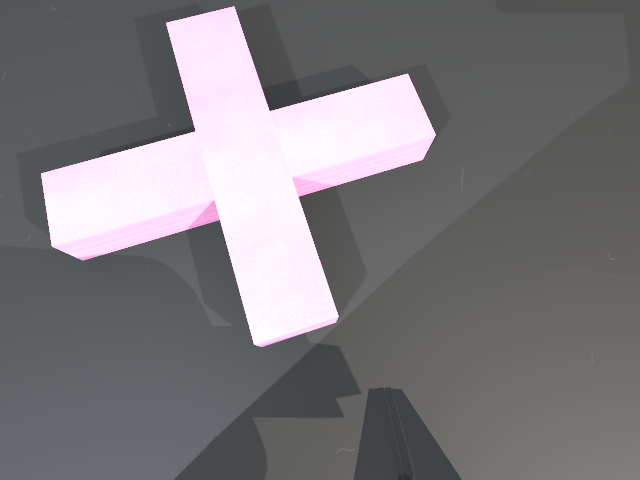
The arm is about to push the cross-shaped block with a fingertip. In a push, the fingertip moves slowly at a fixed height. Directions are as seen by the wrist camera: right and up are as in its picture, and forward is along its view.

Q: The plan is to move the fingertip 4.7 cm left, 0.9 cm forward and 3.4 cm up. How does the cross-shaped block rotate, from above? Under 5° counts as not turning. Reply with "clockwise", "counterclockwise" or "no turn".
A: clockwise
